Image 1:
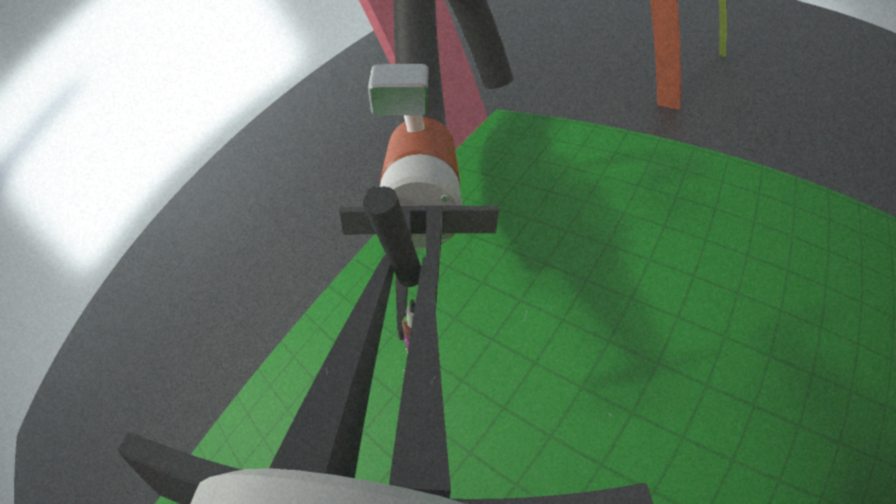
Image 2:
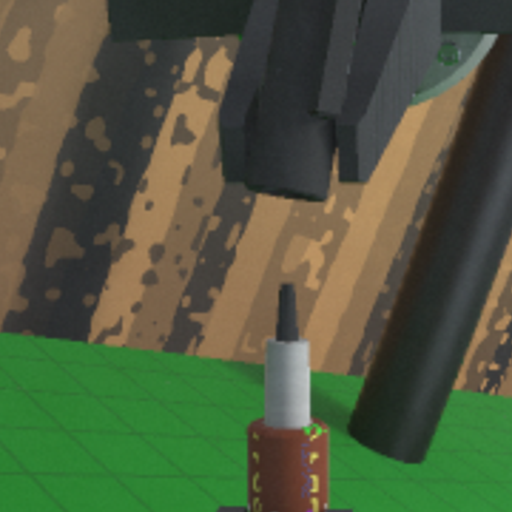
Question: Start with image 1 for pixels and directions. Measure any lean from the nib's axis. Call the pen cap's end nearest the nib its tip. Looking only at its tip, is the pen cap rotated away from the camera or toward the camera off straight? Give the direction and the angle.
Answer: Away from the camera, 7°
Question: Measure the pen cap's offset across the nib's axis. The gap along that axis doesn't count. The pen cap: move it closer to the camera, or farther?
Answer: Closer
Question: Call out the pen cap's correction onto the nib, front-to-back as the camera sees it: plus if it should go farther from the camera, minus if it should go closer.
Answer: -4.3 mm
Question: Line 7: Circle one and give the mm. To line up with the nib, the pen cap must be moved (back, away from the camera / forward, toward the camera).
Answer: Forward, toward the camera, 4.3 mm
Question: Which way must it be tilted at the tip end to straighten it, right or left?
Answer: left
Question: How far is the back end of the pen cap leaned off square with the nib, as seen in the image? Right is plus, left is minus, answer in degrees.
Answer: -9°
